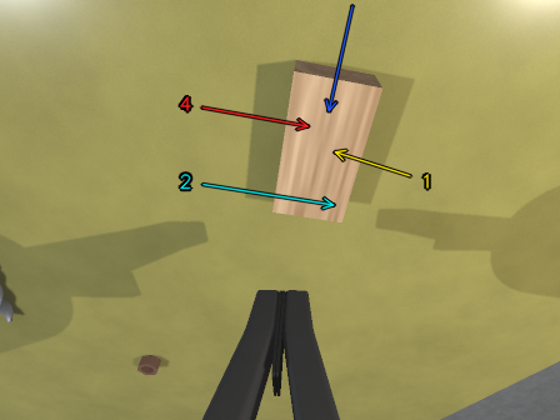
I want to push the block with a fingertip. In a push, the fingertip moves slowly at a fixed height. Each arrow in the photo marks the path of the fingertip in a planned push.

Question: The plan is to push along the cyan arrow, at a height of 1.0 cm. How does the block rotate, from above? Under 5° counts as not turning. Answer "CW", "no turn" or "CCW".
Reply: CCW
